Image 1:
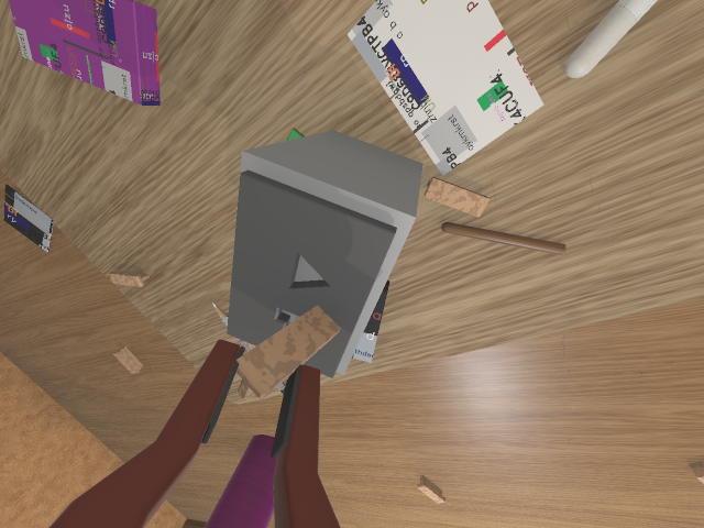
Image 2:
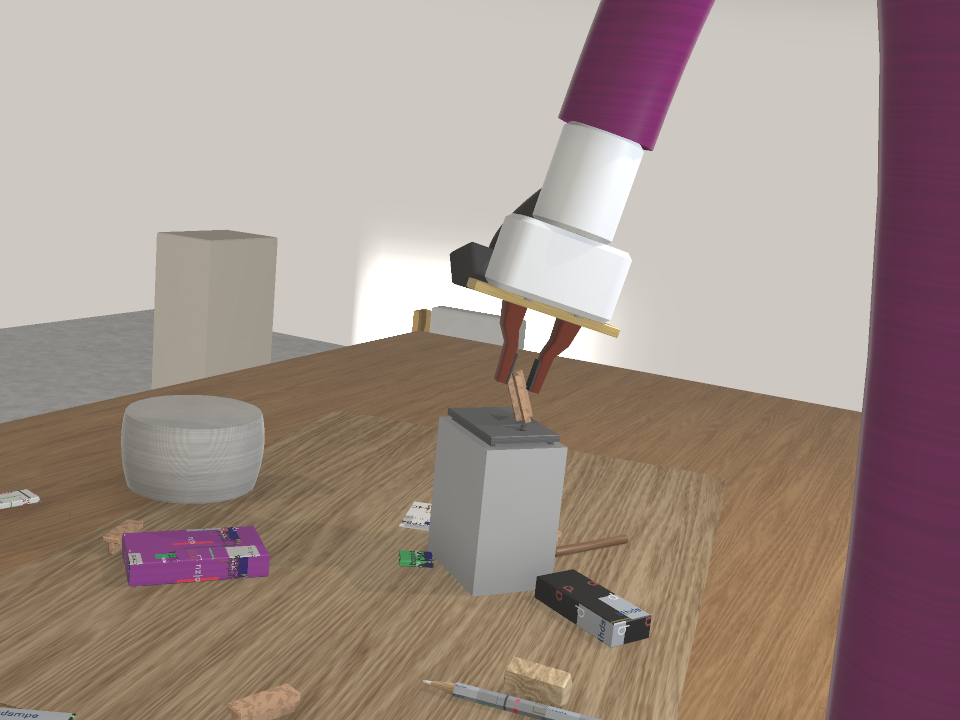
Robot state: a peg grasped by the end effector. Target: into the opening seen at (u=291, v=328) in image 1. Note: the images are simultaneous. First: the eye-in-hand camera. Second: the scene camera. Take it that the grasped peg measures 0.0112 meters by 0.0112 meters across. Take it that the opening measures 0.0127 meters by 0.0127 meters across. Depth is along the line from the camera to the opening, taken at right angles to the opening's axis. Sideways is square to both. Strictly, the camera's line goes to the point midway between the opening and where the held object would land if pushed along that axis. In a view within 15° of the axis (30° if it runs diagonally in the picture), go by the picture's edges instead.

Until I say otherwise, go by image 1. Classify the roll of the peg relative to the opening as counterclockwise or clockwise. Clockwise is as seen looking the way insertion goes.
Clockwise
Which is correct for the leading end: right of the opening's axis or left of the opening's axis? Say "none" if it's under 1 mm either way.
Right
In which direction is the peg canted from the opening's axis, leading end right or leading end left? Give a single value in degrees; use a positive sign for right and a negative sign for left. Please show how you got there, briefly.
Leading end at [324, 325]
30 mm back along its center line: [253, 380]
If it were straight, that would be at [286, 402]
The difference has a component of 39.5 px left
At about 3.88 px/mm, that's 39.5 / 3.88 = 10.2 mm
Its tail end leans asin(10.2 / 30) = 20° that way, so its leading end points right
Final answer: +20
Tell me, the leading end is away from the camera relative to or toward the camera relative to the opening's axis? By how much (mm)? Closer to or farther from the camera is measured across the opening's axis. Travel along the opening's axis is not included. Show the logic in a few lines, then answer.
Image 1: leading end at [324, 325], opening at [291, 328]
Image 2: leading end at [526, 420], opening at [516, 427]
Let g be the gap along the axis, d the offset away from image 1's camera, and s the offset to the right in image 1
s ≈ 9.6 mm
In image 1 it looks -6.5 mm out along the axis: 0.75 g + 0.66 d - 0.04 s = -6.5
In image 2 it looks 5.1 mm out along the axis: 0.97 g - 0.24 d + 0.08 s = 5.1
Solving: g = 1.7 mm, d = -11.2 mm
Final answer: Toward, 11.2 mm
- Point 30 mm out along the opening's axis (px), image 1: [246, 399]
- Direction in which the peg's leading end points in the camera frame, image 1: [0.54, -0.32, 0.78]
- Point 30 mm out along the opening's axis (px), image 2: [521, 380]
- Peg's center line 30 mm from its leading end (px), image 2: [516, 377]
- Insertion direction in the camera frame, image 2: [-0.10, 0.98, 0.20]
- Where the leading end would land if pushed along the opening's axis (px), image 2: [525, 423]
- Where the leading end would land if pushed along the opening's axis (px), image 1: [325, 322]
